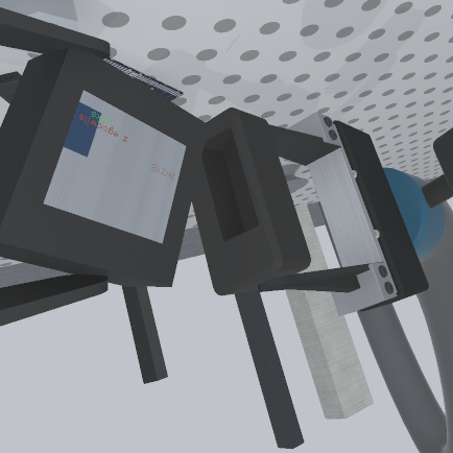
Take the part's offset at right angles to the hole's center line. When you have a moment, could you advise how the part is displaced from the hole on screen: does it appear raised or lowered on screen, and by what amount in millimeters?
Lowered, 8 mm
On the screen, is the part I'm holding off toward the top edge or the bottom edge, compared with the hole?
bottom
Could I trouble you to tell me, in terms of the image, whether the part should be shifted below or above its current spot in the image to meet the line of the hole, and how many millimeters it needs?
Above, 8 mm
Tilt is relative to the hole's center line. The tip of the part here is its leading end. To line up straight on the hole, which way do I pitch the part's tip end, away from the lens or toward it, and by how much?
Away from the lens, 7°
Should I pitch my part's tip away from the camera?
Yes.
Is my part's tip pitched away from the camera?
No.
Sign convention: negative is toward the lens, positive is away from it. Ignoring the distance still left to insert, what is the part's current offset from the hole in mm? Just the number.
-31
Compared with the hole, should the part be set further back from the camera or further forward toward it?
Further back
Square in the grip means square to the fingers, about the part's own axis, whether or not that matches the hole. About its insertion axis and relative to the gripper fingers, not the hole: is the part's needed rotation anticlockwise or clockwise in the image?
clockwise
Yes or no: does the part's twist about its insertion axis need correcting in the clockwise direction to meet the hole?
No
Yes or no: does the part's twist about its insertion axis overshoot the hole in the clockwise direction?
Yes
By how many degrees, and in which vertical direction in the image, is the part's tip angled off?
14° down
